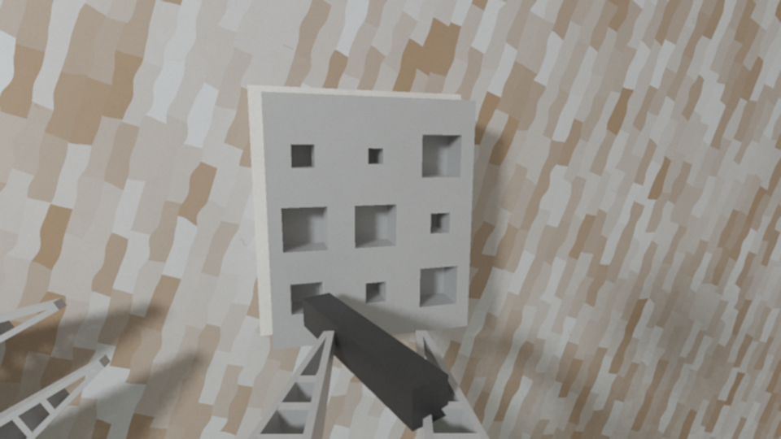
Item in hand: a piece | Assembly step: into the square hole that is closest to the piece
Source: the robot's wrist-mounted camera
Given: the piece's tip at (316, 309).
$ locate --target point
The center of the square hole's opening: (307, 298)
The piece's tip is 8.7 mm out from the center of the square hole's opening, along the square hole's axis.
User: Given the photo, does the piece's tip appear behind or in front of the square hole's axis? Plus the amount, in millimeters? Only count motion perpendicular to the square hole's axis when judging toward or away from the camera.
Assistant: behind, 2 mm
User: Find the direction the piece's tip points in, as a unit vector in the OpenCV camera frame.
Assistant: [-0.54, -0.14, 0.83]
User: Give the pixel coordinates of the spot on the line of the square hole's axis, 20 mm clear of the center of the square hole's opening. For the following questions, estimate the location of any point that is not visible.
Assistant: (311, 317)
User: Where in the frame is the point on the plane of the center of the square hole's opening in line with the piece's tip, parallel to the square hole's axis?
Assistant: (314, 301)
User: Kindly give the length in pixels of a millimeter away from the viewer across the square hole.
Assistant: 2.3
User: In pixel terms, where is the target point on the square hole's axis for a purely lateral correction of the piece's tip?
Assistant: (309, 306)
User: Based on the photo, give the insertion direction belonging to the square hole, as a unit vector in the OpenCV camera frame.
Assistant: [-0.27, -0.16, 0.95]
